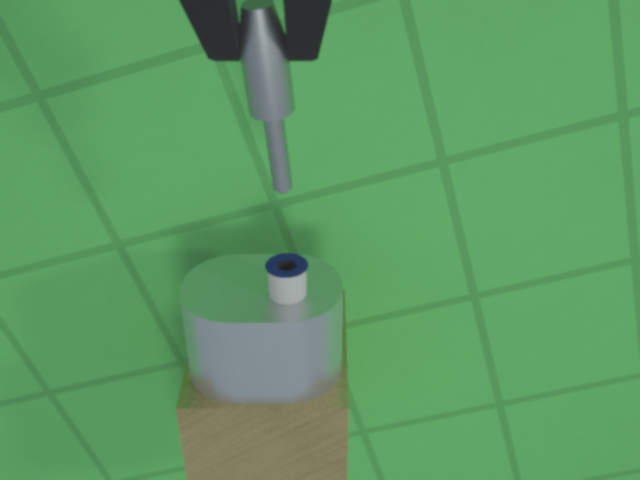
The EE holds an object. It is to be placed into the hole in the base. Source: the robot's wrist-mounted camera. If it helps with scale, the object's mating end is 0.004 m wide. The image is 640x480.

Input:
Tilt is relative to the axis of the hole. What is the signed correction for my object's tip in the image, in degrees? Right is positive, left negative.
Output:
-4.8°
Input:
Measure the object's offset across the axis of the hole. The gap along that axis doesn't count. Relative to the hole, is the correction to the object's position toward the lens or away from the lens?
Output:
Away from the lens
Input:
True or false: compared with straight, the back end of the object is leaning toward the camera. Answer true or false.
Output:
true
